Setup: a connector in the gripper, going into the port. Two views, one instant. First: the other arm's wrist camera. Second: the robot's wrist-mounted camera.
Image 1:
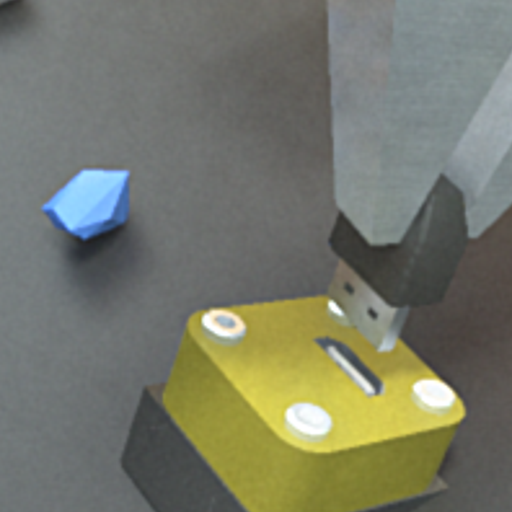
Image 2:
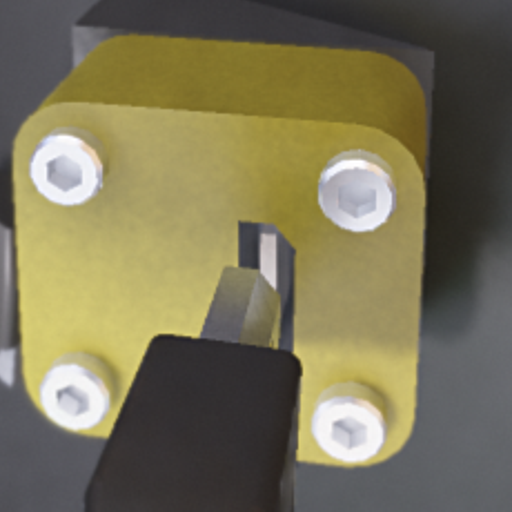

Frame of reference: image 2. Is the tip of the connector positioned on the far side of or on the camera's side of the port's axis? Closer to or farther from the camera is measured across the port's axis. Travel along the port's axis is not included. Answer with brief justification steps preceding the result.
Image 2: tip at (250, 346), port at (266, 298)
Image 1: tip at (362, 322), port at (352, 365)
Let g be the gap along the axis, d the offset away from image 2's camera, and s the offset to the right in image 2
s ≈ -0.3 mm
In image 2 it looks 3.5 mm out along the axis: 0.64 g + 0.77 d = 3.5
In image 1 it looks 6.4 mm out along the axis: 0.85 g - 0.42 d + 0.32 s = 6.4
Solving: g = 7.0 mm, d = -1.3 mm
Answer: Camera's side
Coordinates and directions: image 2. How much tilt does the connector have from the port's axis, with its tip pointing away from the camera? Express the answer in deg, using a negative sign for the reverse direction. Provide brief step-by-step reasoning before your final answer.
Tip at (250, 346)
10 mm back along its center line: (219, 459)
If it were straight, that would be at (219, 459)
The difference has a component of 0.0 px towards the camera
At about 12.37 px/mm, that's 0.0 / 12.37 = 0.0 mm
Its tail end leans asin(0.0 / 10) = 0° that way
Answer: 0
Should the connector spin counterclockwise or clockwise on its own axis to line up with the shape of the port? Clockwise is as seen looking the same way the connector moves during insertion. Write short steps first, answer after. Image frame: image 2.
Across its tip, its midline runs from (222, 342) to (278, 349)
Matched to the port, that would run from (222, 343) to (278, 349)
So it's rolled about 2° clockwise
Answer: Counterclockwise
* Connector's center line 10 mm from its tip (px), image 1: (385, 268)
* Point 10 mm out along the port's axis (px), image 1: (374, 312)
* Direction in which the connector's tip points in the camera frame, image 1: [-0.33, 0.87, 0.37]
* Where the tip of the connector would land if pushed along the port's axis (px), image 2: (267, 284)
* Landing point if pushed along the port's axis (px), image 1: (347, 359)
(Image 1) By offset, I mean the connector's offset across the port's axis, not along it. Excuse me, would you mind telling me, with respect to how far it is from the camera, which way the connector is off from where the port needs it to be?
Too far from the camera
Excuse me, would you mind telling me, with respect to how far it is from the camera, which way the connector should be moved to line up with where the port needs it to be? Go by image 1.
Nearer the camera
